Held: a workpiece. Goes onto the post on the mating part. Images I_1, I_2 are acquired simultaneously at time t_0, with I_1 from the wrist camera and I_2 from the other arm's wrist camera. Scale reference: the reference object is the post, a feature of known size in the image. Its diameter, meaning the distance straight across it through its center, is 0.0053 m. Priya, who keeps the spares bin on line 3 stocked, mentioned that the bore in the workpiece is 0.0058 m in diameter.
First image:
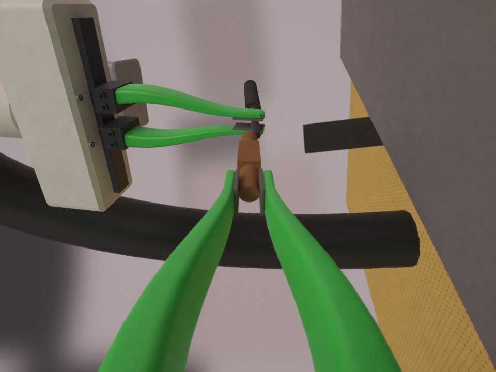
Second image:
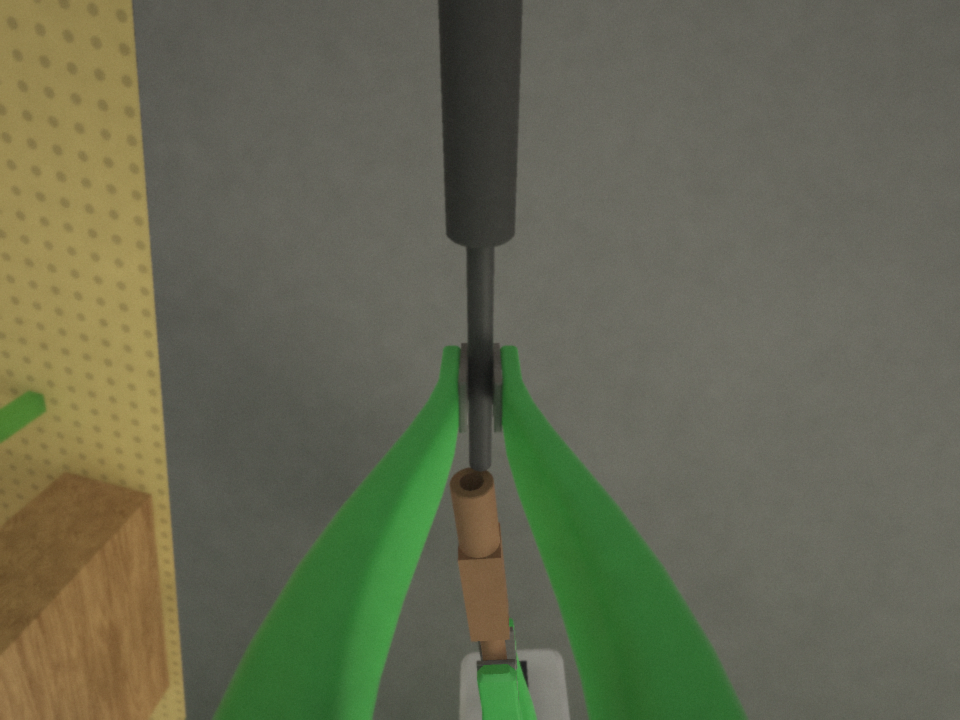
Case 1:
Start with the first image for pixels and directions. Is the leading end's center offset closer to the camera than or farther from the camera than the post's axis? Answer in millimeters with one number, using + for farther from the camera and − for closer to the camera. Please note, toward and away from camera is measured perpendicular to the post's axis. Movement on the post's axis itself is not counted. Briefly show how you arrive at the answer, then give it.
The first image: leading end at [249, 139], post at [256, 135]
The second image: leading end at [471, 481], post at [480, 465]
Let g be the gap along the axis, d the offset away from the first image's camera, and s the offset to the right in the first image
s ≈ -4.9 mm
In the first image it looks 1.5 mm out along the axis: 0.35 g + 0.93 d + 0.03 s = 1.5
In the second image it looks 3.8 mm out along the axis: 0.71 g - 0.07 d - 0.7 s = 3.8
Solving: g = 0.7 mm, d = 1.5 mm
Final answer: +1.5
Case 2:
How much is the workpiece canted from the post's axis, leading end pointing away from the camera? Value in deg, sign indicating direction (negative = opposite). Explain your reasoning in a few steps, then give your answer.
If it were straight, the workpiece would be seen about 21° from end-on
It's seen about 16° from end-on
Its rear end leans 21 - 16 = 5° closer to the camera, so its leading end points farther from the camera
Final answer: +5
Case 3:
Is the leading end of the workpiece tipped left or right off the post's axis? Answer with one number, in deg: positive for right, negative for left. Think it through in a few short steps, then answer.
Leading end at [249, 139]
50 mm back along its center line: [249, 168]
If it were straight, that would be at [251, 176]
The difference has a component of 1.6 px left
At about 2.07 px/mm, that's 1.6 / 2.07 = 0.8 mm
Its rear end leans asin(0.8 / 50) = 1° that way, so its leading end points right
Final answer: +1
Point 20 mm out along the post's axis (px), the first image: [258, 148]
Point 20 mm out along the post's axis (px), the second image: [480, 521]
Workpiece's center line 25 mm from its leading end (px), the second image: [481, 552]
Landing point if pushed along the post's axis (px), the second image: [471, 479]
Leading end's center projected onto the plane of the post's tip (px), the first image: [249, 138]
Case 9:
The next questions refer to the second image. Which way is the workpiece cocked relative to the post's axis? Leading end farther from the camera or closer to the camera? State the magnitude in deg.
1° farther
